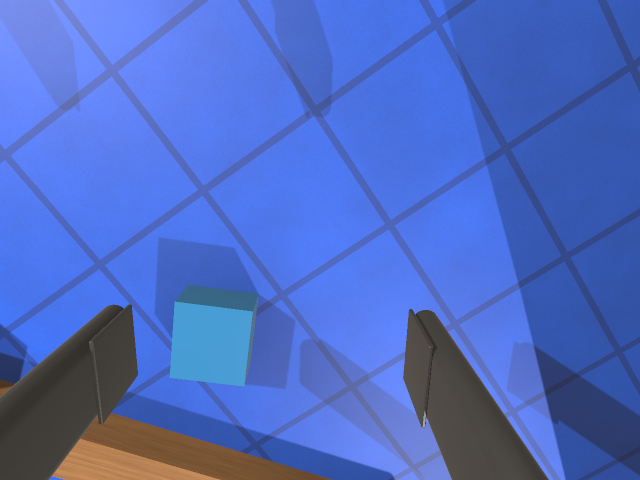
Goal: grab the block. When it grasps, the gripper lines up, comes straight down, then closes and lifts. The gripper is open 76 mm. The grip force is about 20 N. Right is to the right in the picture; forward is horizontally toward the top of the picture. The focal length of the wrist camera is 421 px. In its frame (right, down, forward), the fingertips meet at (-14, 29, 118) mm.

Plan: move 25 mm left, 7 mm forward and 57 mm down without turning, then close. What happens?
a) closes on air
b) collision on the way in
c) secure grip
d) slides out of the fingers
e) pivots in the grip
a

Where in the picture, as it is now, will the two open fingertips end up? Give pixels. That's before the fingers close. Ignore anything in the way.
(127, 258) and (315, 261)

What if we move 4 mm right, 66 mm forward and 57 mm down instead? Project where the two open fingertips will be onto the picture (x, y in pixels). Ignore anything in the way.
(189, 104) and (392, 110)

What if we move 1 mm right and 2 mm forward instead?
(138, 334) and (411, 338)

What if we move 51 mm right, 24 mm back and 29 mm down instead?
(317, 362) and (524, 365)

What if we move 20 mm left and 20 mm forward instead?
(51, 272) and (335, 278)
